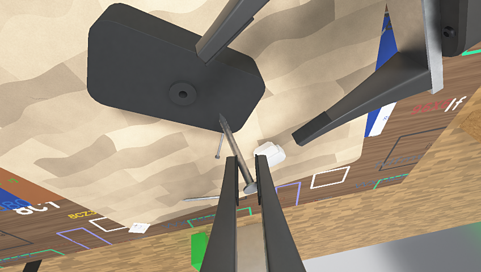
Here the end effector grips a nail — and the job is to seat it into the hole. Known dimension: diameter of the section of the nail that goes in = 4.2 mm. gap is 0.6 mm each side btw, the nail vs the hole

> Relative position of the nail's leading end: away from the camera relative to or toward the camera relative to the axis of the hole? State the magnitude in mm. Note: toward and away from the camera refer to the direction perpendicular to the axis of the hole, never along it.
away, 8.5 mm
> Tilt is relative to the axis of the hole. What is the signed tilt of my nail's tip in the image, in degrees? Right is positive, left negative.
-11°
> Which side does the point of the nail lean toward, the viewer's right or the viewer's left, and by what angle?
The viewer's left, 11°
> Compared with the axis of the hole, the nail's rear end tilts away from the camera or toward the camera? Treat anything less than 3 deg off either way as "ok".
ok
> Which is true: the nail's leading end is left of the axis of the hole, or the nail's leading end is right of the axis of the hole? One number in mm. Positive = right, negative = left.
22.5
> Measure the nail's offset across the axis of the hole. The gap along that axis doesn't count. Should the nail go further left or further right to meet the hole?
left
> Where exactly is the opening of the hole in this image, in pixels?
(182, 94)
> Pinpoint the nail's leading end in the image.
(219, 113)
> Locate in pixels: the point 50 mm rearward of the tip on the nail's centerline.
(246, 175)
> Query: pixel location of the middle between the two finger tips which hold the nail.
(246, 159)
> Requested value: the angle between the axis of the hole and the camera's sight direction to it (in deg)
35 deg
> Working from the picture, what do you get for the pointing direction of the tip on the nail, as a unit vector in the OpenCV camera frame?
[-0.34, -0.70, 0.63]
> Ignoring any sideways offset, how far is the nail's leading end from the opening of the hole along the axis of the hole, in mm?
10.1 mm
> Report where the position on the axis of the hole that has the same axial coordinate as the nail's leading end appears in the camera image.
(182, 104)
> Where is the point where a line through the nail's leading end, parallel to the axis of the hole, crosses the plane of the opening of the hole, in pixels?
(218, 104)
